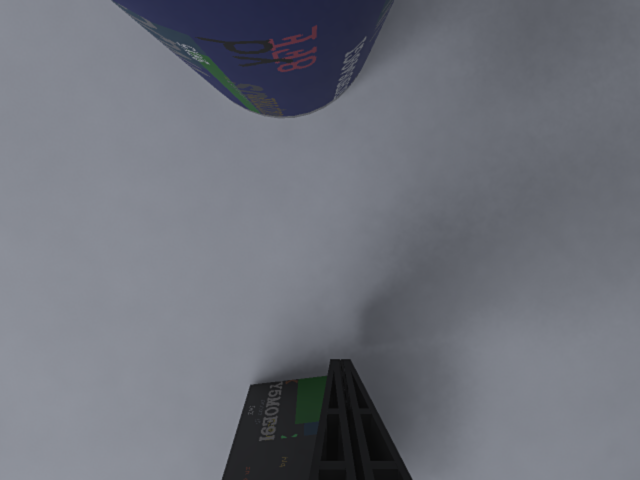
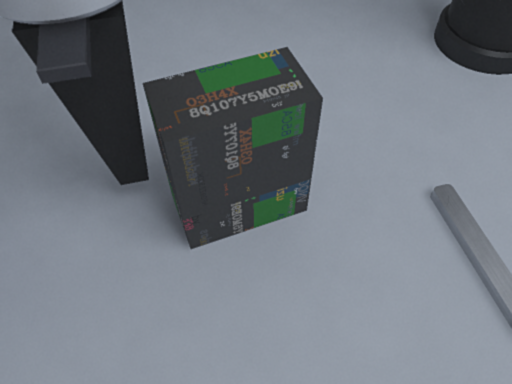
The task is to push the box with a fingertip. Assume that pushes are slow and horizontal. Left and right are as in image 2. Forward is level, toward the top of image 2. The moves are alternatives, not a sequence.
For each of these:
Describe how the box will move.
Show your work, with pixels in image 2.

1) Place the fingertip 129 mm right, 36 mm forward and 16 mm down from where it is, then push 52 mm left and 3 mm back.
Center of mass: (235, 155)
Path: (331, 151) to (258, 154)
Looking along the push, its line passes 32 mm right of the center of mass.
Pushing on the right turns it counterclockwise.
Answer: It slides, and turns counterclockwise by about 20° (seen from above).

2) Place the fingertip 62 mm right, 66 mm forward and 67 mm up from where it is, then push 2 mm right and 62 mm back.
Center of mass: (235, 155)
Path: (230, 20) to (231, 90)
The push is 95 mm up, and the edge of the base is 24 mm past the center of mass.
Tipping takes table friction over about 0.3, and most tables have more.
Answer: It starts to tip over.
